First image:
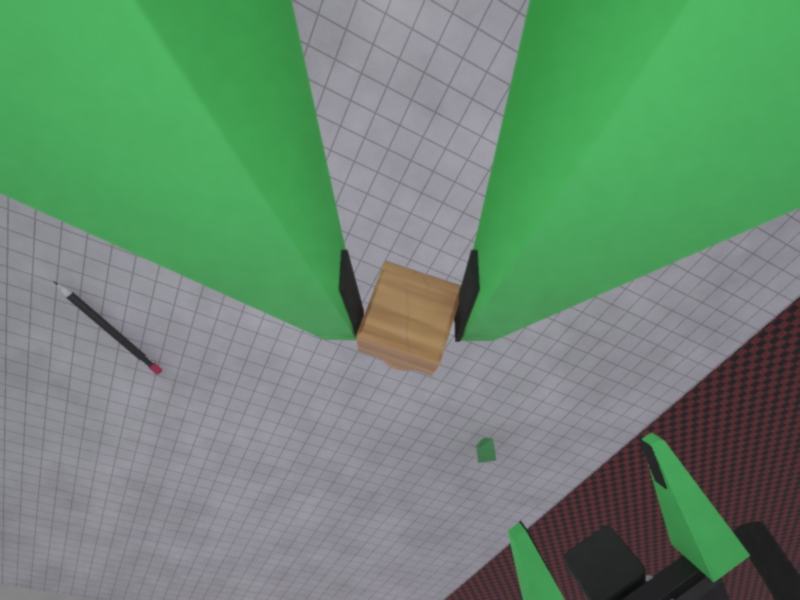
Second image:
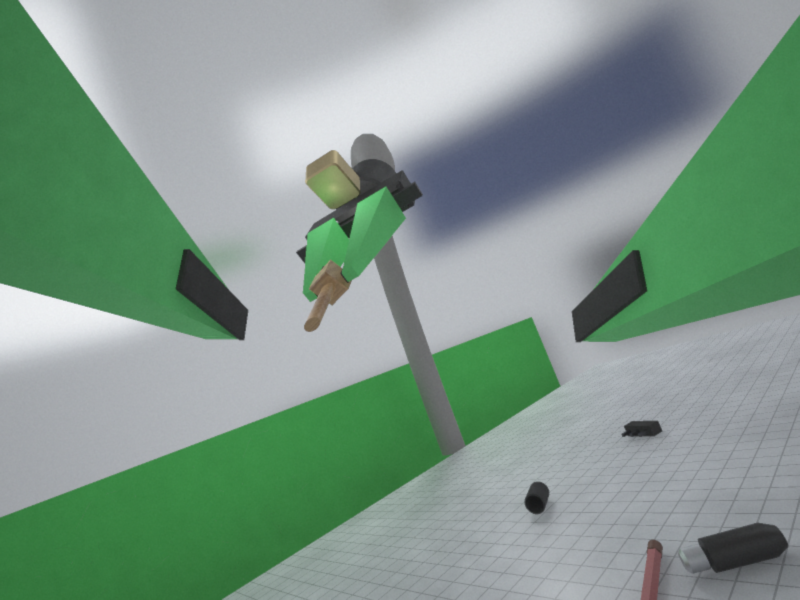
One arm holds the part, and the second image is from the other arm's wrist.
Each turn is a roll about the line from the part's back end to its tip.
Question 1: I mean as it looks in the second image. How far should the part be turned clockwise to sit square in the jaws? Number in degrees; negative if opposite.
18

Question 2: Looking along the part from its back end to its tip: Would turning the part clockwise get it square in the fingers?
no

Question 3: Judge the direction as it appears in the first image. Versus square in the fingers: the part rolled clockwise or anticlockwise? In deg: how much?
clockwise, 18 deg

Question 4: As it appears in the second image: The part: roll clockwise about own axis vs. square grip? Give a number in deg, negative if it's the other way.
-18
